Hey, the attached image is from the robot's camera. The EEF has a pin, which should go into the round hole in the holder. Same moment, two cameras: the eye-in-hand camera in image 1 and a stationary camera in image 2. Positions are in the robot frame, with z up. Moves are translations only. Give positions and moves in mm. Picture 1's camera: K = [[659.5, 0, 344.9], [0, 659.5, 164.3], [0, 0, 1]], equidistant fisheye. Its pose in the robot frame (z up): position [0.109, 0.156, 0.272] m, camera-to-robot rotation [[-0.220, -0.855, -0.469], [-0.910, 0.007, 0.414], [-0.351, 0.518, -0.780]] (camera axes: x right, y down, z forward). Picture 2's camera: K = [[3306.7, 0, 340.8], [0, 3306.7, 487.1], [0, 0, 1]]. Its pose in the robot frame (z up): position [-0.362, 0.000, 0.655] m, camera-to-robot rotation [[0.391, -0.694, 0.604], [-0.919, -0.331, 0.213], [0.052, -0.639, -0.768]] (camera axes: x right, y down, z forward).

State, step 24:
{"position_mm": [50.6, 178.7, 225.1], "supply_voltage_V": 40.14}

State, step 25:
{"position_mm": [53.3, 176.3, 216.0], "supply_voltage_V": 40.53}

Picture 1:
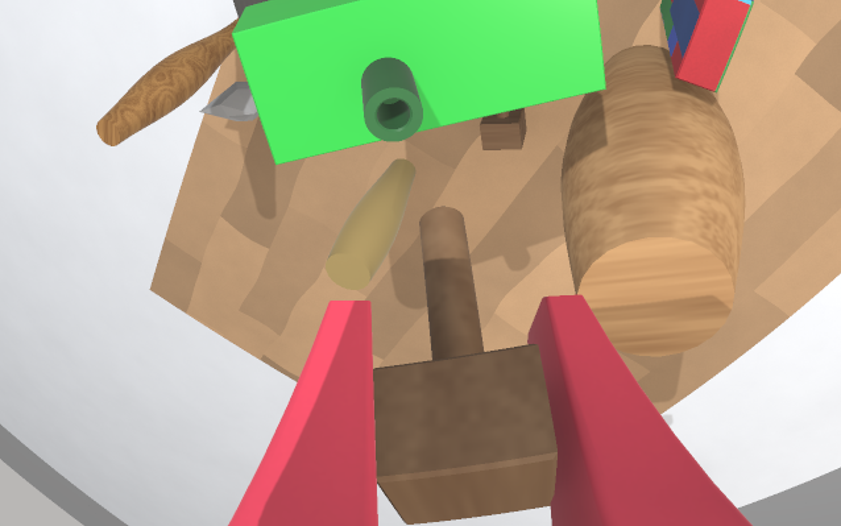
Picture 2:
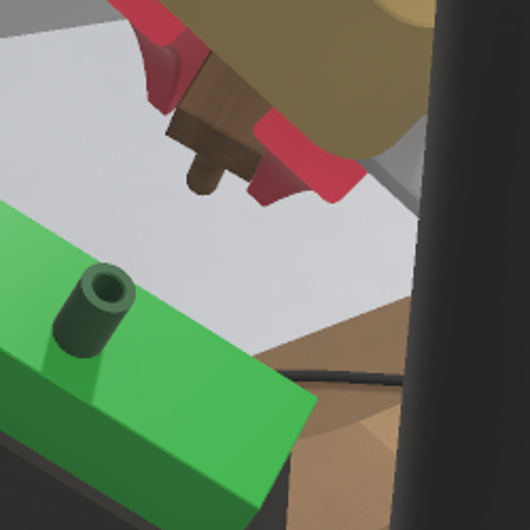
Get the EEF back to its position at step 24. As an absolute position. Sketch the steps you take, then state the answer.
Now at [53.3, 176.3, 216.0]
Move by [-2.7, 2.4, 9.1]
x: 53.3 - 2.7 = 50.6
y: 176.3 + 2.4 = 178.7
z: 216.0 + 9.1 = 225.1
Answer: [50.6, 178.7, 225.1]

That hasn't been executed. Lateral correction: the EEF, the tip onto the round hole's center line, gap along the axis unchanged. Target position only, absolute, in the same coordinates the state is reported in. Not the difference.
[51.9, 180.0, 217.5]
